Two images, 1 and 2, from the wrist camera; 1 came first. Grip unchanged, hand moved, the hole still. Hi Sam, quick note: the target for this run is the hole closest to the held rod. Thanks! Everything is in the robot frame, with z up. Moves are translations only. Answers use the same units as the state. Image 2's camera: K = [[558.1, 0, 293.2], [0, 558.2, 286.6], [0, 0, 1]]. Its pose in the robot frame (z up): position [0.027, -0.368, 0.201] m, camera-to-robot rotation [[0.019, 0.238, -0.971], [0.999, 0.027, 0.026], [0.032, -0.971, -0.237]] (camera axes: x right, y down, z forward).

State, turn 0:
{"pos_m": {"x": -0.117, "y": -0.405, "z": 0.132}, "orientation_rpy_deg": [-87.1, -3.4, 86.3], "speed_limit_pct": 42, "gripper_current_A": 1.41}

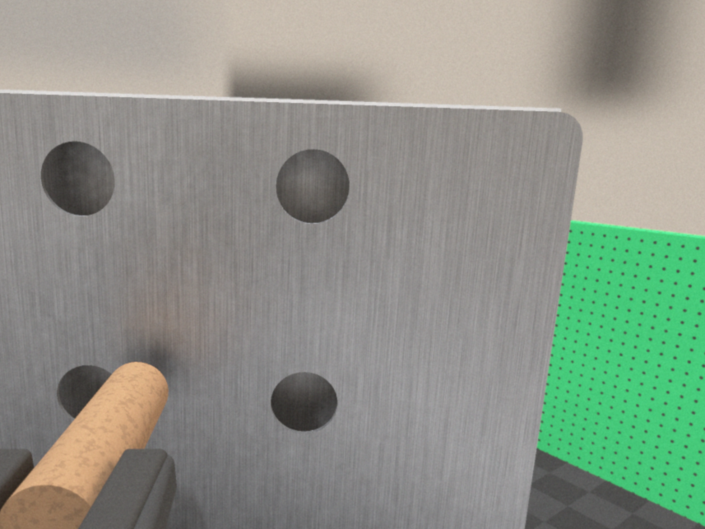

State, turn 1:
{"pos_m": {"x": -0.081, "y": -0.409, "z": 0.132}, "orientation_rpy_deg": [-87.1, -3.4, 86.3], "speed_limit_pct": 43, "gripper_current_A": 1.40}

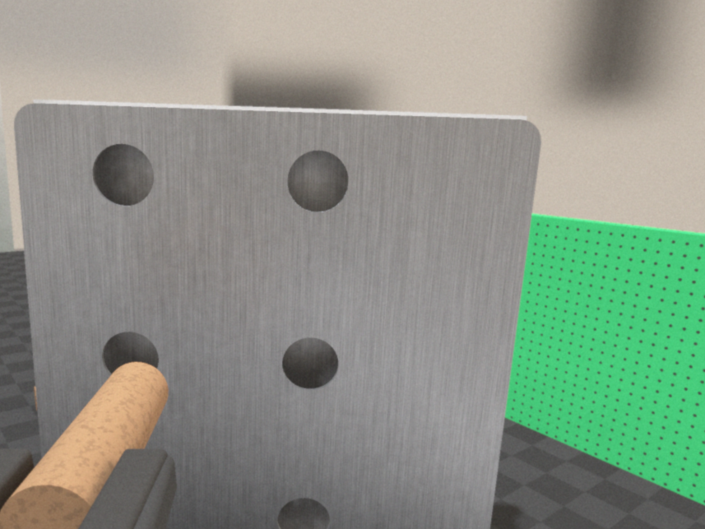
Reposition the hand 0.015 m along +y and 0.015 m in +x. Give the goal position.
{"x": -0.066, "y": -0.394, "z": 0.132}
